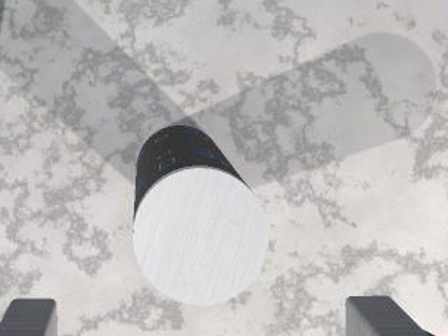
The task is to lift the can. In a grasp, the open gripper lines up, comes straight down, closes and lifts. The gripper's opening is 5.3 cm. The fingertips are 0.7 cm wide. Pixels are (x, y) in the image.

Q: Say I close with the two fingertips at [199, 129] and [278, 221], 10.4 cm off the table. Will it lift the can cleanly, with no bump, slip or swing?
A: No.
